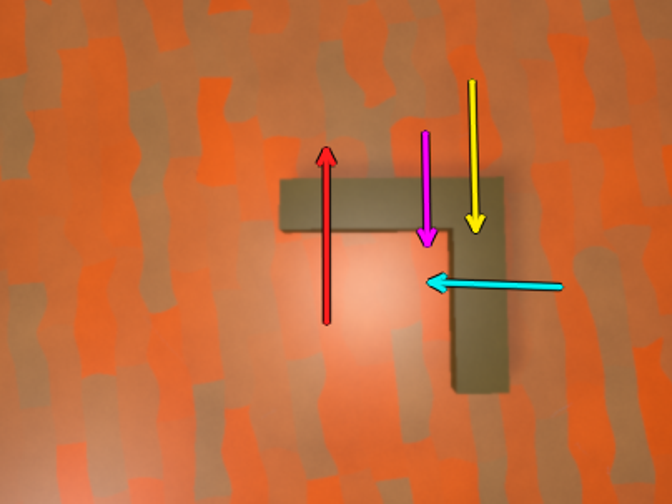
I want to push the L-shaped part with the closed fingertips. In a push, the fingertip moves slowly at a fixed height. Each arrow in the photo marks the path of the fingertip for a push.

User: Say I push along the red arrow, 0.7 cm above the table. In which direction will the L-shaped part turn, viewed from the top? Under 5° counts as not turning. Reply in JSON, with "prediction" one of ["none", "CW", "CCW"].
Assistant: {"prediction": "CW"}
